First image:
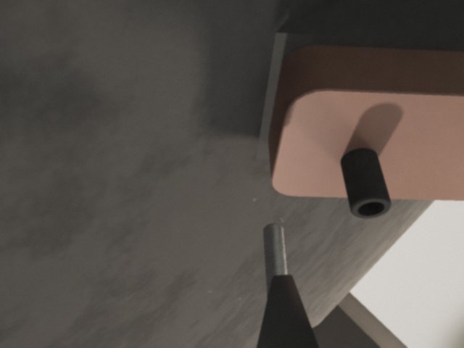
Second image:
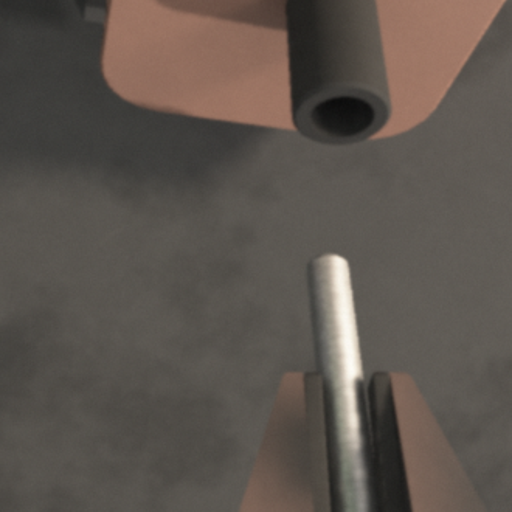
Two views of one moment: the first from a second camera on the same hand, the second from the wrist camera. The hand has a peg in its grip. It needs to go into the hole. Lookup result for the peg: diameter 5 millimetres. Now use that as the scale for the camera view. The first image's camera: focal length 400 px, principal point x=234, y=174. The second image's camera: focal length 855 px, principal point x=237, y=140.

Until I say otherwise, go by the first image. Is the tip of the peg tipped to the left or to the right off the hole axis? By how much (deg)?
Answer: 0°
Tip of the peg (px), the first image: x=272, y=226
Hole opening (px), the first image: x=371, y=209
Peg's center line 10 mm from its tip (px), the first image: x=275, y=264
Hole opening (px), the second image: x=341, y=117
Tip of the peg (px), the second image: x=325, y=260
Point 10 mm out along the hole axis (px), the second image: x=350, y=203
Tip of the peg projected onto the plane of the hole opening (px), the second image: x=324, y=244
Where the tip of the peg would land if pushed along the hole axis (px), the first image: x=272, y=218

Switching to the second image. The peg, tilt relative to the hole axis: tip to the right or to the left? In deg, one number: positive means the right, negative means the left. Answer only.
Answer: -2

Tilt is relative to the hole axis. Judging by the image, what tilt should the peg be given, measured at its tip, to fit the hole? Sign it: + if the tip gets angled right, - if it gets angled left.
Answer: 2°

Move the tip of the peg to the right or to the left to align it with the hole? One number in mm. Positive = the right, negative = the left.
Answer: 3

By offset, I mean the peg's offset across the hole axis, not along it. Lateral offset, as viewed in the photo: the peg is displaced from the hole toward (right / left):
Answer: Left
